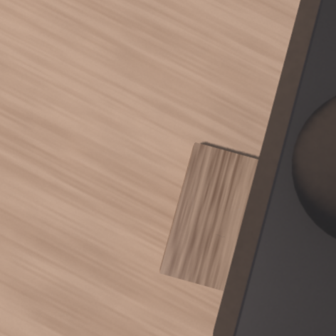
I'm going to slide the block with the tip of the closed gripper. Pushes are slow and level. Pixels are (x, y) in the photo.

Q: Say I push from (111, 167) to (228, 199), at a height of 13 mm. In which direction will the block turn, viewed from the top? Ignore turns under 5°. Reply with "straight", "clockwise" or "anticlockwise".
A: clockwise
